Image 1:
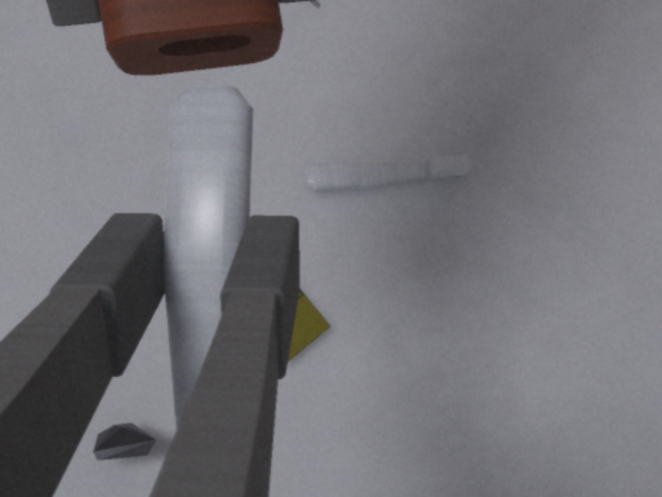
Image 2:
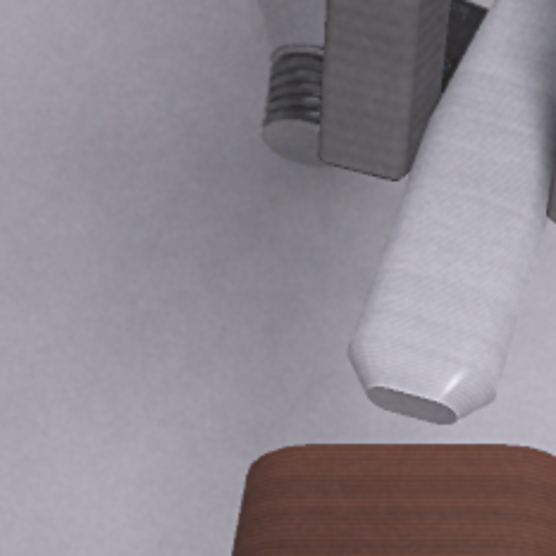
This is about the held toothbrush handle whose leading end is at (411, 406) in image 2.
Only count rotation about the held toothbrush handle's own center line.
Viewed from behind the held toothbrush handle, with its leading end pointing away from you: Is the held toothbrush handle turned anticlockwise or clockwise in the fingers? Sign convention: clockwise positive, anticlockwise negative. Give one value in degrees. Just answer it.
-3

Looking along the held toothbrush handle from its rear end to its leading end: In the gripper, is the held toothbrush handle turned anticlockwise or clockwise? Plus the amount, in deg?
3 degrees anticlockwise

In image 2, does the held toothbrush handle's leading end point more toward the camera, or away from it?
Toward

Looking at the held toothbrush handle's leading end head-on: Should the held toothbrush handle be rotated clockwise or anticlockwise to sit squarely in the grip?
Anticlockwise
